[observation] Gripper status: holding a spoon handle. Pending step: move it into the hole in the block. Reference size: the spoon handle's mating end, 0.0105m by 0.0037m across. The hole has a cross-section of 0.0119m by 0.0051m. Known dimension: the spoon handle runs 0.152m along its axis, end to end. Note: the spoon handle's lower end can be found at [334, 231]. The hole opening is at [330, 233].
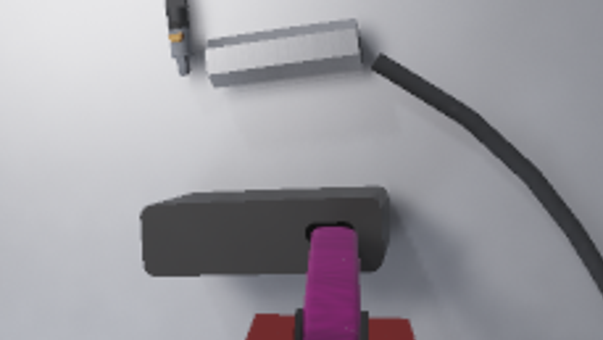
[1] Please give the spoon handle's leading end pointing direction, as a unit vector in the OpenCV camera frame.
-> [0.00, -0.35, 0.94]

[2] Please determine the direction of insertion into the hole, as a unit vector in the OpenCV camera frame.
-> [0.09, -0.17, 0.98]

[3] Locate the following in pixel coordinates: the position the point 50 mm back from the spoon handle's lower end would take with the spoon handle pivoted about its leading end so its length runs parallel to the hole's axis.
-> [306, 263]

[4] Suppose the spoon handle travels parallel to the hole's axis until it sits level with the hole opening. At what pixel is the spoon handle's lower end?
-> [335, 230]

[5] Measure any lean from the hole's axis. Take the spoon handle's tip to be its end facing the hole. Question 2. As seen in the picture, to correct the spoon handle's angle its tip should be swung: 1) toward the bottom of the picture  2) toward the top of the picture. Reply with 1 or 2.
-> 1

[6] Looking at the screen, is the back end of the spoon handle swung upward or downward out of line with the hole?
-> downward

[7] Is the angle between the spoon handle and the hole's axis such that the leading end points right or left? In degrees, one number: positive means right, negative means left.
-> -5.2

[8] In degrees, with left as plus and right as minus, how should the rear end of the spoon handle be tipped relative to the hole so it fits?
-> +5.2°

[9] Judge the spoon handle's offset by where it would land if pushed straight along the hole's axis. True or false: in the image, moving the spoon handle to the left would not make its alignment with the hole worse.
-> True
